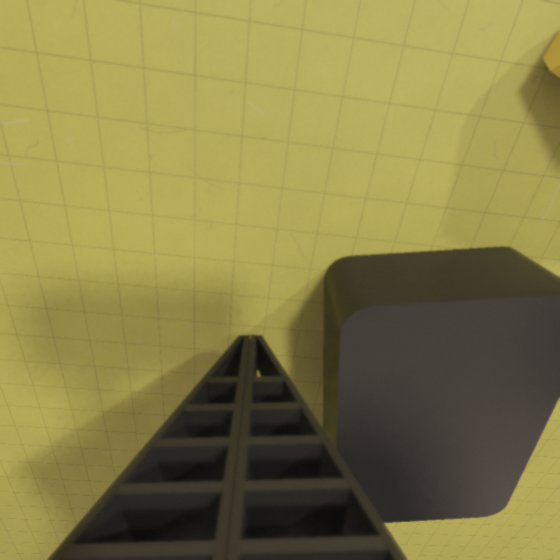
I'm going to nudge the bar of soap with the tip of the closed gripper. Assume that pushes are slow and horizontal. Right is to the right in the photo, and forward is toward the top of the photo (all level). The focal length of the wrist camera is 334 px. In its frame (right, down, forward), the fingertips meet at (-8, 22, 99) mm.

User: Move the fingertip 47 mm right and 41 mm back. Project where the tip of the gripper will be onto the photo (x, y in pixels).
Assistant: (387, 440)

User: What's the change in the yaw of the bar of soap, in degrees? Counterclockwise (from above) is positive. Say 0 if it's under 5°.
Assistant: 22
